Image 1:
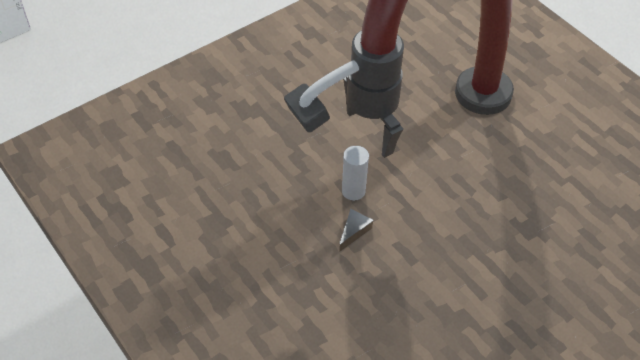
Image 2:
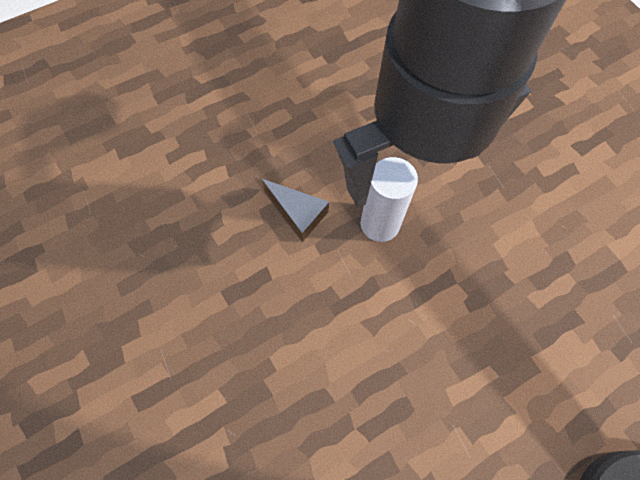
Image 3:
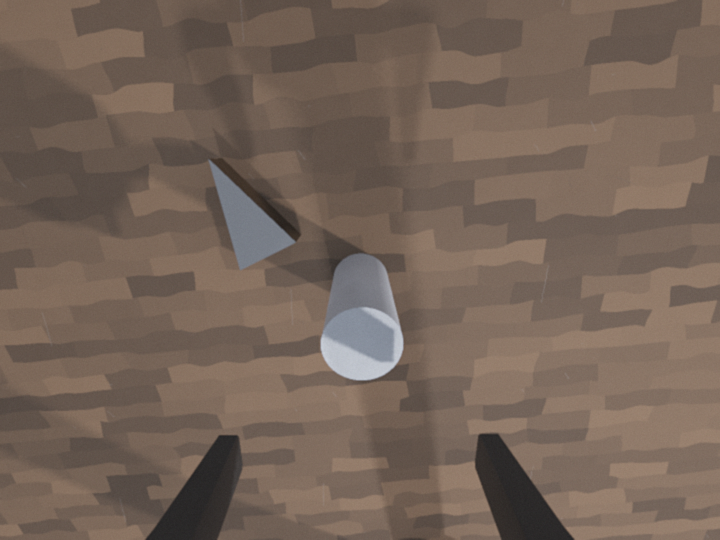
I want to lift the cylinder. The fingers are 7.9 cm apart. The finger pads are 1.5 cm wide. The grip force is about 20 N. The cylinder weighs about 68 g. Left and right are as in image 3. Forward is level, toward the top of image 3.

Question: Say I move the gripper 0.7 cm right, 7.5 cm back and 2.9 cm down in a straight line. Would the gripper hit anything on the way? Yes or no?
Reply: No
